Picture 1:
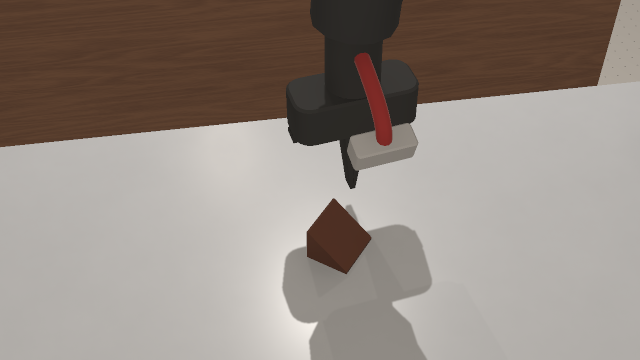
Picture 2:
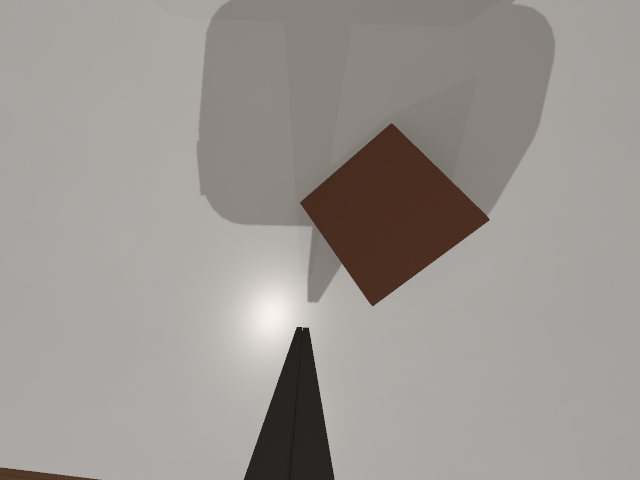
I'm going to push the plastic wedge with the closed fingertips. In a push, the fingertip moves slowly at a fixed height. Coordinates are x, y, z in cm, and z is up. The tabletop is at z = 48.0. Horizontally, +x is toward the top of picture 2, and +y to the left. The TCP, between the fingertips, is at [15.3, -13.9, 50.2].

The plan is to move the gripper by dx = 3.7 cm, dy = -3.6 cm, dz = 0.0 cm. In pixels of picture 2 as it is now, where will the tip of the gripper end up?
[389, 264]

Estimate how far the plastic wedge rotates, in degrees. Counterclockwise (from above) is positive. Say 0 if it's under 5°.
15
